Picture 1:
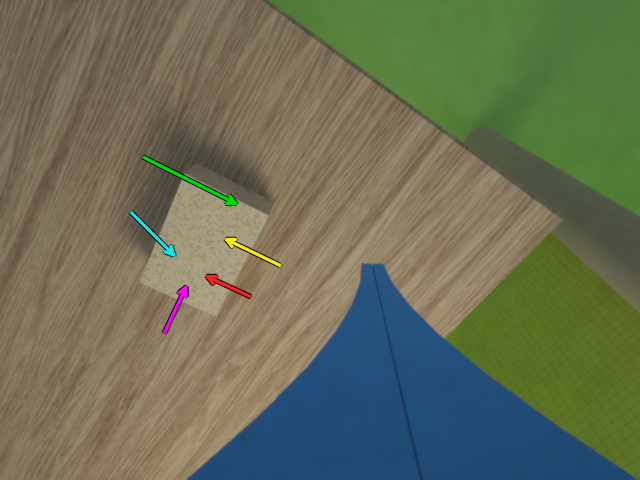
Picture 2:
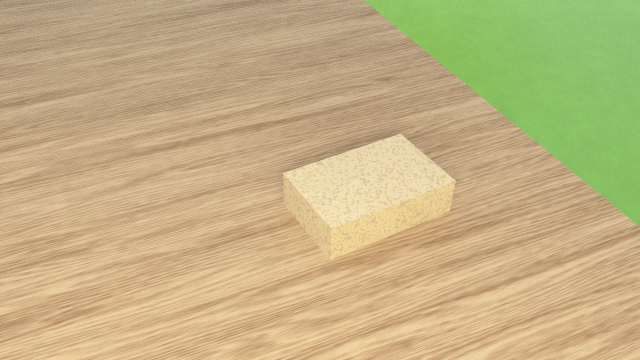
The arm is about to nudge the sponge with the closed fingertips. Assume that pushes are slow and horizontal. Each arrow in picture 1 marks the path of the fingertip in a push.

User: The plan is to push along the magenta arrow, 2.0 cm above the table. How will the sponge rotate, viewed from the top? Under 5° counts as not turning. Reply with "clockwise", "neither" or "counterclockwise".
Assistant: neither
